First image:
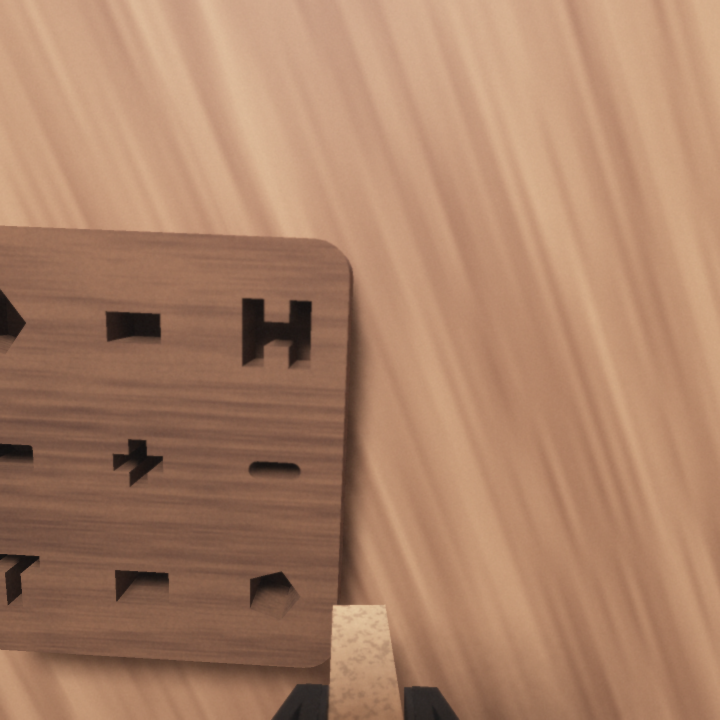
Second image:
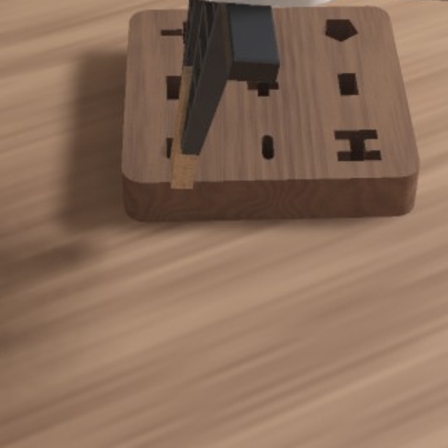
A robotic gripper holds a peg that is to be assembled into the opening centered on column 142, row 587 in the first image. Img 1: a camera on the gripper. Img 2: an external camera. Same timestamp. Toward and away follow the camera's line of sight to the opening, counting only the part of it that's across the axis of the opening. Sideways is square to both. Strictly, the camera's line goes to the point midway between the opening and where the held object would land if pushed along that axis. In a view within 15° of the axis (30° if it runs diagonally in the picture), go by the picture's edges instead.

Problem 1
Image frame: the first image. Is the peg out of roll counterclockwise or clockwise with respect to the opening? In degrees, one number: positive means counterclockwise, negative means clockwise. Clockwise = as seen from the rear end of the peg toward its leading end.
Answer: 2
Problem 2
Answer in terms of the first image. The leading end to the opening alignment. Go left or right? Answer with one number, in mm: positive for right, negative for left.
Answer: -41.0
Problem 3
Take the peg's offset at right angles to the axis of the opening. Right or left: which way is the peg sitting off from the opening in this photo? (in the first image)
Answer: right
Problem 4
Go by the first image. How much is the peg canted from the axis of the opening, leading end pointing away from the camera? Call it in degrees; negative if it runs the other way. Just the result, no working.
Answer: 8
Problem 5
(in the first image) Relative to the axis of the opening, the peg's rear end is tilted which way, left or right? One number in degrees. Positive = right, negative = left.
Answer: 1
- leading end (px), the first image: (359, 620)
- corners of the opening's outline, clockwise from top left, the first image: (114, 569), (168, 572), (169, 605), (116, 602)
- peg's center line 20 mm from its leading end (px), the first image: (363, 703)
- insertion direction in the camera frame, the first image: [0.03, -0.16, 0.99]
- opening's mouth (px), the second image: (177, 87)
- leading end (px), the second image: (180, 175)
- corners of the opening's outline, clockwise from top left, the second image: (166, 75), (189, 75), (189, 99), (165, 99)
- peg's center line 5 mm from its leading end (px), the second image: (182, 163)
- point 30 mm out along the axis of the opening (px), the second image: (175, 11)
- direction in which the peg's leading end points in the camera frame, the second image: [-0.13, 0.77, 0.63]
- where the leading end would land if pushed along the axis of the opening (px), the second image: (181, 193)
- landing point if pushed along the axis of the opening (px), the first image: (360, 595)
